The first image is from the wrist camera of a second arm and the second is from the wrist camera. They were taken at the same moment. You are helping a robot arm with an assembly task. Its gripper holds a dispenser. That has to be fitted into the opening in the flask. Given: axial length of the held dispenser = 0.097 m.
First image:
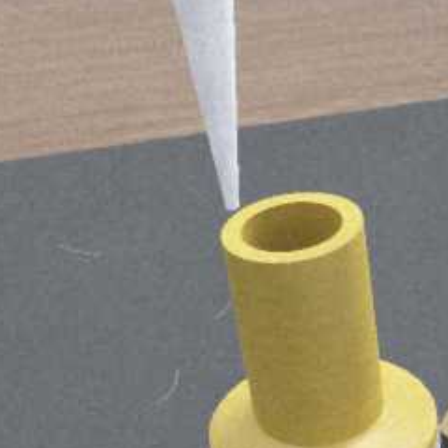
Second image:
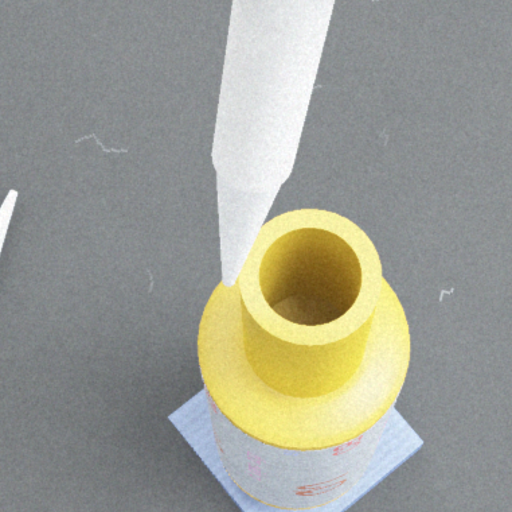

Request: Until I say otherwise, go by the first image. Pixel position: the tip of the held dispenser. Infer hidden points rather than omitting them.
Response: (232, 207)
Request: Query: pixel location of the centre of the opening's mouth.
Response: (291, 226)
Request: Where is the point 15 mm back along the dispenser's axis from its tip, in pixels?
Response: (219, 114)
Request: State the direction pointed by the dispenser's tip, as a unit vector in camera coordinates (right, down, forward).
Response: [0.15, 0.92, 0.35]
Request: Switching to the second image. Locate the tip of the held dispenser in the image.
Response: (228, 280)
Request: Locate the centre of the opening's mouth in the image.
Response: (310, 276)
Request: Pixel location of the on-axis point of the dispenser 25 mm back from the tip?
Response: (243, 203)
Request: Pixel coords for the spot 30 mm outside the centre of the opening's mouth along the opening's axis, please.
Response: (317, 208)
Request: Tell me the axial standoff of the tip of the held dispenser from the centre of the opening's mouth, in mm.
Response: 10.7
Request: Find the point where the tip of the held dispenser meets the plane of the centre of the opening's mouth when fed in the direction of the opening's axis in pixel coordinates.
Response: (230, 301)
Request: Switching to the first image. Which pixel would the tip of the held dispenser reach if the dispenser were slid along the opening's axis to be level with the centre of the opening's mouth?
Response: (242, 266)
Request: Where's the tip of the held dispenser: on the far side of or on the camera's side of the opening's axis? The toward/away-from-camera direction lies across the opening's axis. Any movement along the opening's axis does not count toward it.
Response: Camera's side
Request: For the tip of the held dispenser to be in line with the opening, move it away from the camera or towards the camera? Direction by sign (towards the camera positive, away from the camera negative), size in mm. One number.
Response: -10.8
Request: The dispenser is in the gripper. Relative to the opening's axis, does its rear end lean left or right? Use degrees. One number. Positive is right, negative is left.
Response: 2
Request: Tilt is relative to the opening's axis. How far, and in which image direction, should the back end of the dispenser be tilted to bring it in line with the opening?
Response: 2° to the left
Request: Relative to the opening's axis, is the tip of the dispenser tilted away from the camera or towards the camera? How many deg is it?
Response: 9° towards
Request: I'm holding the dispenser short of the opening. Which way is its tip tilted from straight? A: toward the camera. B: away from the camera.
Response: A
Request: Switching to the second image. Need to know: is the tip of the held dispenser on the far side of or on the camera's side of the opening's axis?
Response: Camera's side
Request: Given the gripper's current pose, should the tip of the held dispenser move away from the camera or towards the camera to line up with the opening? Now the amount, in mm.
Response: 4.4 mm away
